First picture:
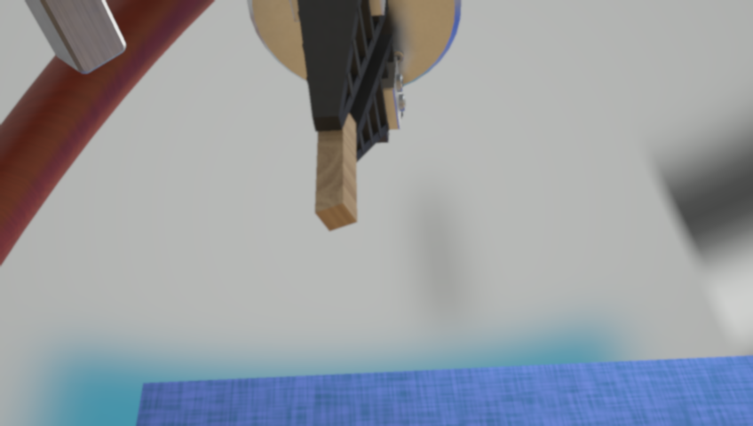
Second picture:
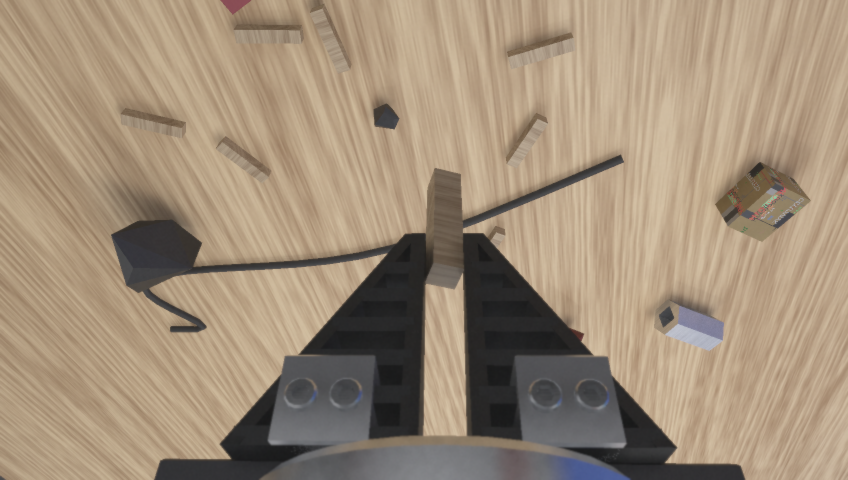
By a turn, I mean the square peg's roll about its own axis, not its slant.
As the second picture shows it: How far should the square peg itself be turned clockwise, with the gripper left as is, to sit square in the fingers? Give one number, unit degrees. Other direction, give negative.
-17
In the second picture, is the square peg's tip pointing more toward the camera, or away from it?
away
